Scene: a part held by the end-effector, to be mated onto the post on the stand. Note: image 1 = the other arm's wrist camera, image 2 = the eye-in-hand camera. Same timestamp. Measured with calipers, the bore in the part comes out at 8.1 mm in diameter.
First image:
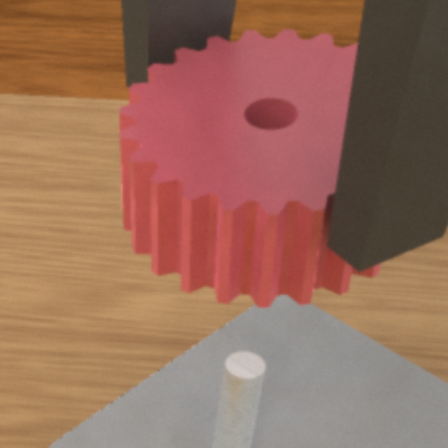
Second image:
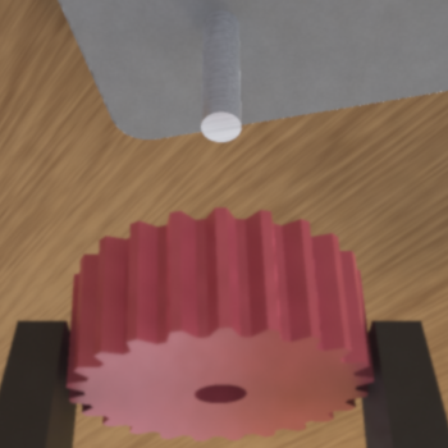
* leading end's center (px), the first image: (262, 208)
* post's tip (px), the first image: (245, 364)
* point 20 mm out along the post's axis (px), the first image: (259, 282)
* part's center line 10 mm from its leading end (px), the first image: (266, 158)
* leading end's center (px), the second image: (217, 288)
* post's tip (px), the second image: (221, 127)
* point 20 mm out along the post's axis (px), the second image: (221, 209)
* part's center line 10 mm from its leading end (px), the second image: (219, 344)
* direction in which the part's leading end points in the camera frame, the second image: [-0.03, -0.89, 0.45]
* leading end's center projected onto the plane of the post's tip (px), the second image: (217, 133)
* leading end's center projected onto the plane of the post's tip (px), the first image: (236, 365)
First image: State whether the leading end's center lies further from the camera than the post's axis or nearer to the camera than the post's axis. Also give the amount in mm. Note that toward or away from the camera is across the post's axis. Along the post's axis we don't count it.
nearer, 1 mm
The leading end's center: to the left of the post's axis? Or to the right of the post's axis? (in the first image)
left
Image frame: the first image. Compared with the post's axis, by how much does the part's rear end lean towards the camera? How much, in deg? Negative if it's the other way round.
5
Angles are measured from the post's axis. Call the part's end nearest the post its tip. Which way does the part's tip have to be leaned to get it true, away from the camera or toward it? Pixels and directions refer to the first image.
Toward
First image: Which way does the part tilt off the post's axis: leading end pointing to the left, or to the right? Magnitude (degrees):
right, 3 degrees
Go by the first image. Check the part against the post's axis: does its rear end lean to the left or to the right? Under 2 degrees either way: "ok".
left
